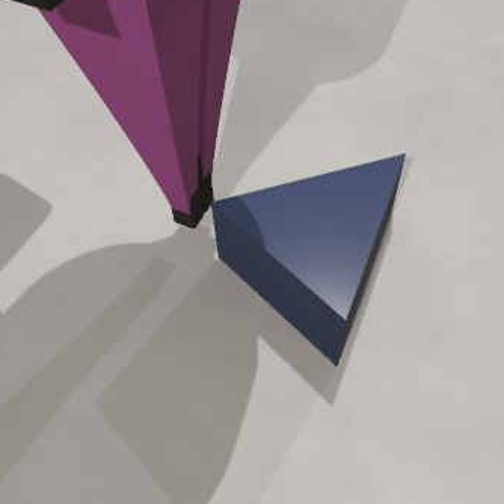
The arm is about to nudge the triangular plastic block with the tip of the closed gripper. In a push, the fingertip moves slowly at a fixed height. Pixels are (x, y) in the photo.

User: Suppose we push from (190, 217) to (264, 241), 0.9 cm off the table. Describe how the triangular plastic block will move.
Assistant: It slides, and turns counterclockwise by about 5° (seen from above).
